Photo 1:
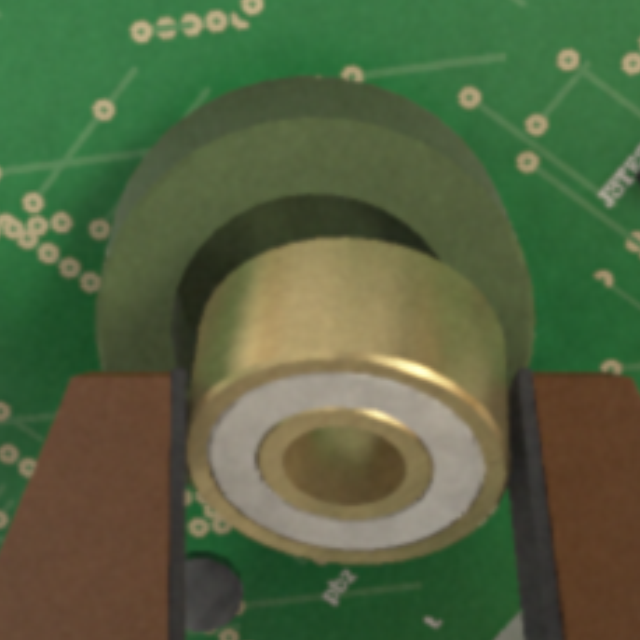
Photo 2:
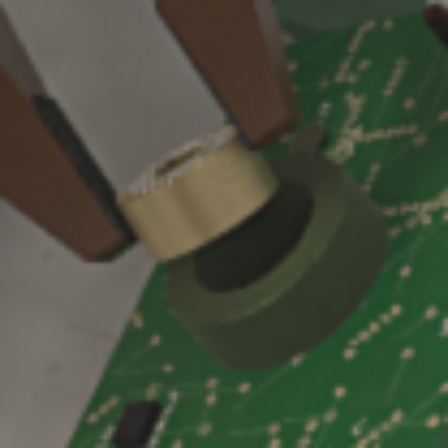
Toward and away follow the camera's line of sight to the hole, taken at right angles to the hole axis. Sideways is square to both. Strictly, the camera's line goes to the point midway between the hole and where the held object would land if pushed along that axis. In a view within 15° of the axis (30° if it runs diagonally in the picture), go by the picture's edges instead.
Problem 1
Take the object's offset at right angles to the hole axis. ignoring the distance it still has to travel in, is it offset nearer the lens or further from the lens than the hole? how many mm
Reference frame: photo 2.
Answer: nearer the lens, 1.1 mm
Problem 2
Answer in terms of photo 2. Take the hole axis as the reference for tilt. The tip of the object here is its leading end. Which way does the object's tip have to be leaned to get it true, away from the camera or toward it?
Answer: Away
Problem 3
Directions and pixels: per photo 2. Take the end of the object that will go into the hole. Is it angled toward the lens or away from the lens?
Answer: Toward the lens
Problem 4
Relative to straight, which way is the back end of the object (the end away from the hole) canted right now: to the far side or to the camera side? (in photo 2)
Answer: Far side
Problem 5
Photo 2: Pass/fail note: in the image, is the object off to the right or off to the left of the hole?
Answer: Off to the left
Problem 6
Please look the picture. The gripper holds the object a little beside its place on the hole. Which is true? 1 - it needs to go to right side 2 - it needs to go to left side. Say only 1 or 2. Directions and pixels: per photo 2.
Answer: 1
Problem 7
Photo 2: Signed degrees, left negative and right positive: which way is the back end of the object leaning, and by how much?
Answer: +11°
